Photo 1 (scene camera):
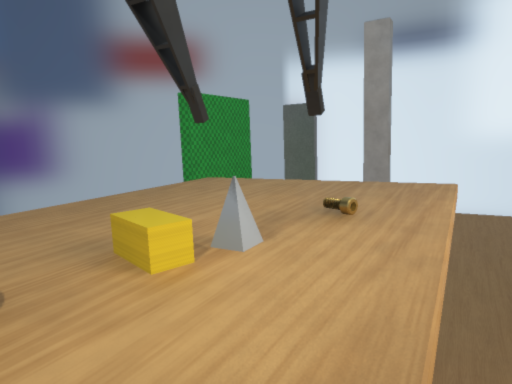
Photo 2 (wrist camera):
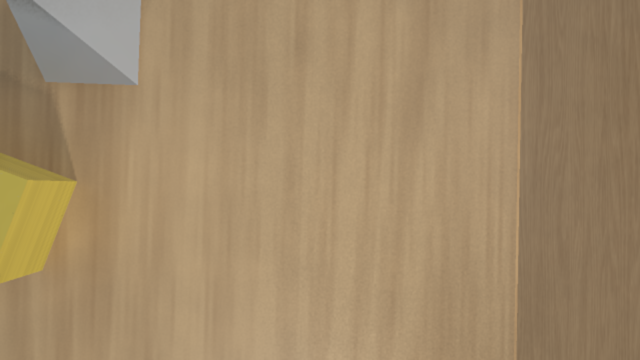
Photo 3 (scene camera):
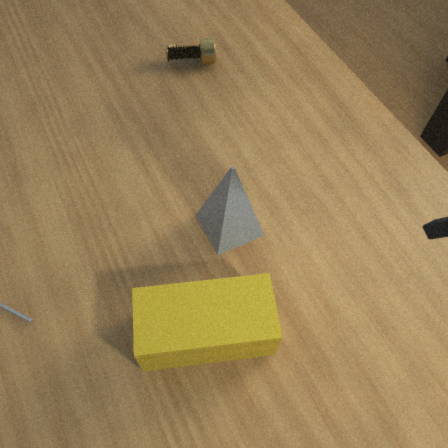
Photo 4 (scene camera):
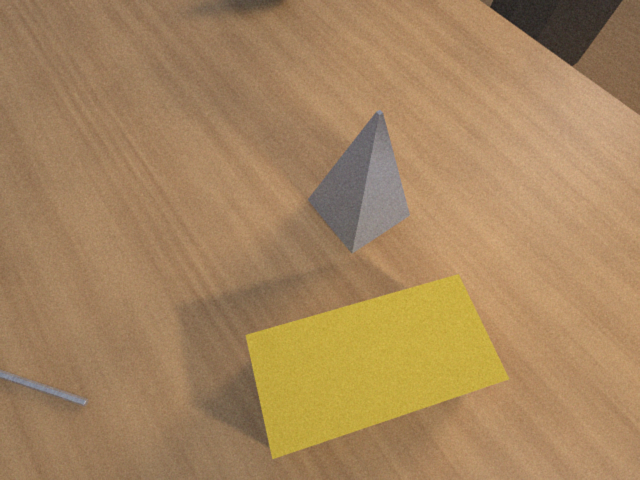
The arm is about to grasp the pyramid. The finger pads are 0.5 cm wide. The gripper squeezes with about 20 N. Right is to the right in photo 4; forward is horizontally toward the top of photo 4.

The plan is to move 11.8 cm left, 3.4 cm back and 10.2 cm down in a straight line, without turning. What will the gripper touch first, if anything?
The block
